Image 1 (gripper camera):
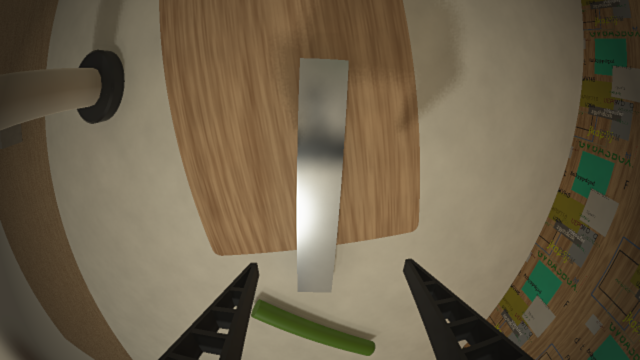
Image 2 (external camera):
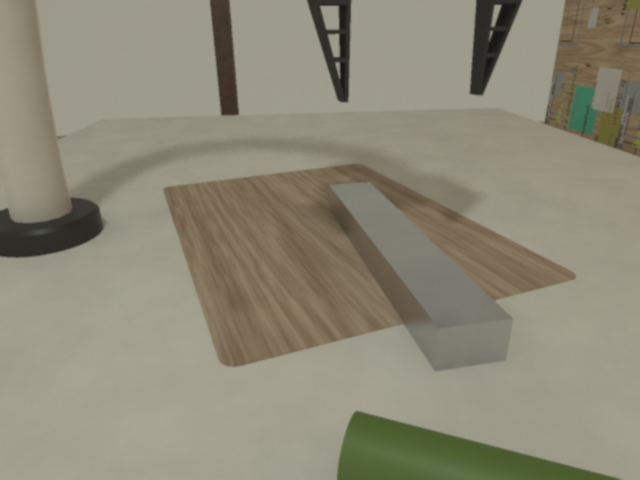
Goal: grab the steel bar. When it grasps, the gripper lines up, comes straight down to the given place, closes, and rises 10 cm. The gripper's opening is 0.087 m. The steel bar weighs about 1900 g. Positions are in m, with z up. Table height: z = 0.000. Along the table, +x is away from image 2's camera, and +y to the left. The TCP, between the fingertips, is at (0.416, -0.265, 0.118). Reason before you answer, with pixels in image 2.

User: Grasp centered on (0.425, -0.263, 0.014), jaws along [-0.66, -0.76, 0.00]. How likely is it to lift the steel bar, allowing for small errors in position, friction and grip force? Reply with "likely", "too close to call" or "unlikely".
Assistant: Open fingertips: (351, 228) and (452, 258)
Their height above the table: 0.014 m
Way in: a finger hits the steel bar at (351, 212).
Answer: unlikely
